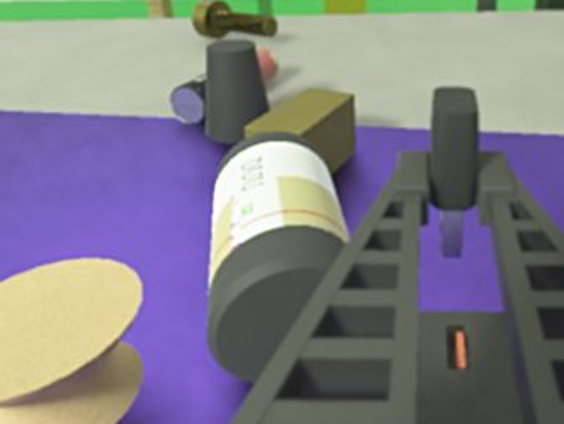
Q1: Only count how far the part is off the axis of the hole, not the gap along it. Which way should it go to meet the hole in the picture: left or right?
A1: Right
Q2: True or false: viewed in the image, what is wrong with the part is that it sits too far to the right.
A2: False
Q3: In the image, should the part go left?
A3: No
